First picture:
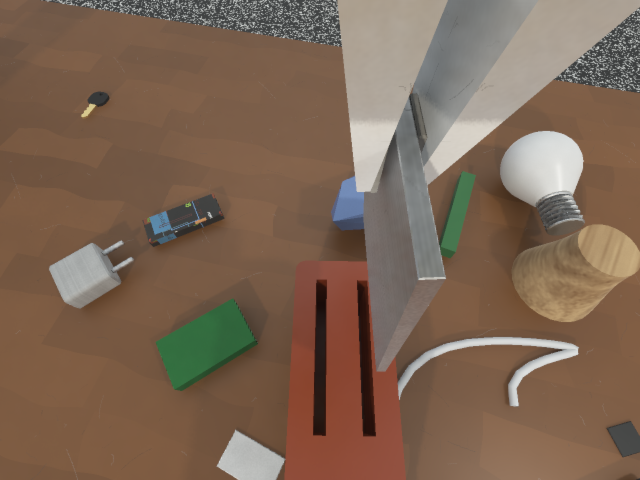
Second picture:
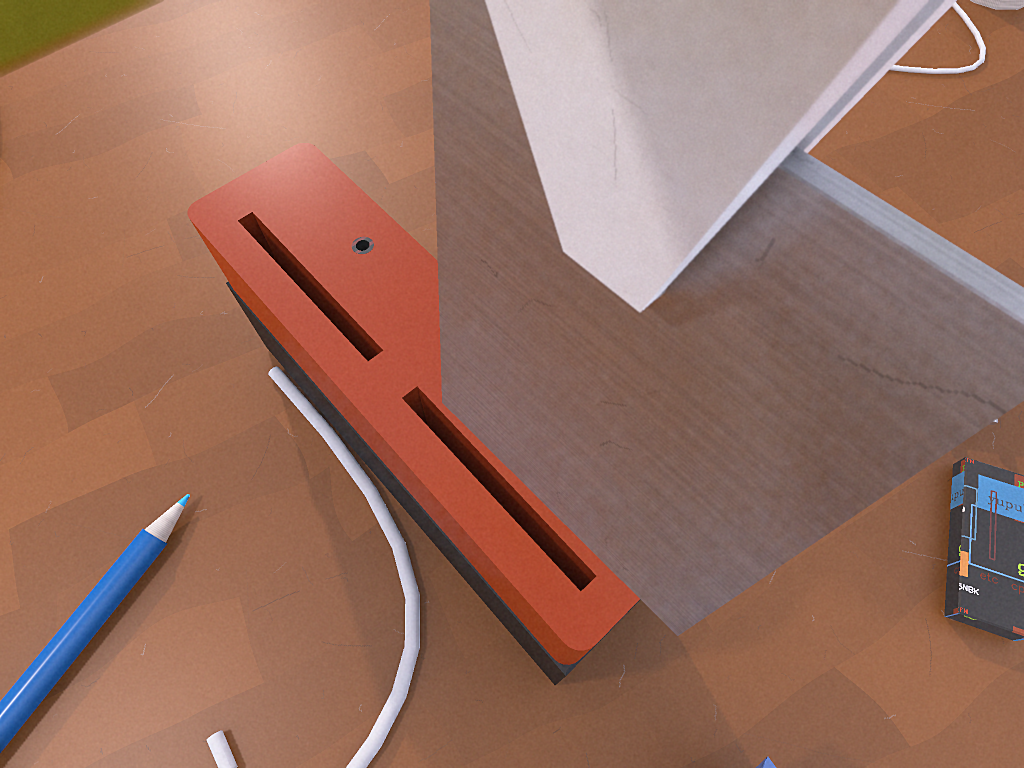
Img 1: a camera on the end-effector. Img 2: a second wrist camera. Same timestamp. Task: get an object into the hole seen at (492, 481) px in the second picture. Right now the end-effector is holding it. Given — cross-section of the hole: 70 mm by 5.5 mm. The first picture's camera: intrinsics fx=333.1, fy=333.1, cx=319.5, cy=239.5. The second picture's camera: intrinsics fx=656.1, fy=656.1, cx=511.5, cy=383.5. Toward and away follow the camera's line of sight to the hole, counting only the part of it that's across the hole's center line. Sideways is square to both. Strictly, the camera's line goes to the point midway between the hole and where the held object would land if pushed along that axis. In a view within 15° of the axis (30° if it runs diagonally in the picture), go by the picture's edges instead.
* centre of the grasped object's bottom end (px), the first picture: [373, 285]
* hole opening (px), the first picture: [365, 350]
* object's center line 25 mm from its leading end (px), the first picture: [376, 260]
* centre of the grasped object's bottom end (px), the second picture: [555, 504]
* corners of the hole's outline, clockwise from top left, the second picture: [401, 397], [417, 386], [596, 575], [580, 591]
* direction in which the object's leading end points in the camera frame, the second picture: [-0.07, 0.52, 0.85]
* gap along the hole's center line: 30.6 mm
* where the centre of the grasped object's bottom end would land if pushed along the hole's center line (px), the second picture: [547, 541]
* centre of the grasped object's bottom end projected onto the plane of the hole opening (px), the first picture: [364, 306]

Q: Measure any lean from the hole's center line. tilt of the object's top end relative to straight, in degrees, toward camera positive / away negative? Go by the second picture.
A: -4°

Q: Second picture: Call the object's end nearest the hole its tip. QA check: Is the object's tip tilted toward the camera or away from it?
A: The tip is tilted 4° toward the camera.

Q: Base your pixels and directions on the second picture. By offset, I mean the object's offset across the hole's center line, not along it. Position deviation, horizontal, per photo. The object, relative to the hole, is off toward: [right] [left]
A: Right

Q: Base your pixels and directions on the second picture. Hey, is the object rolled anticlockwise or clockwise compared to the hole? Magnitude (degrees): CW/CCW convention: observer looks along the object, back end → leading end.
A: 1° anticlockwise

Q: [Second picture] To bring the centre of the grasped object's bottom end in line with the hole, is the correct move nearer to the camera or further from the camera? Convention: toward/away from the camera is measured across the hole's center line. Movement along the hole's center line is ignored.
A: further

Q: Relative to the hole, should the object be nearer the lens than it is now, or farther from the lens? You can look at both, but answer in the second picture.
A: Farther

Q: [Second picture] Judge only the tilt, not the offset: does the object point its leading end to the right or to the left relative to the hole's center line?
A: left

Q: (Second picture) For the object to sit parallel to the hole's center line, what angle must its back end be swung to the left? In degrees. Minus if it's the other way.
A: 4

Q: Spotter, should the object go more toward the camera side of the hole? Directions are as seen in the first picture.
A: Yes
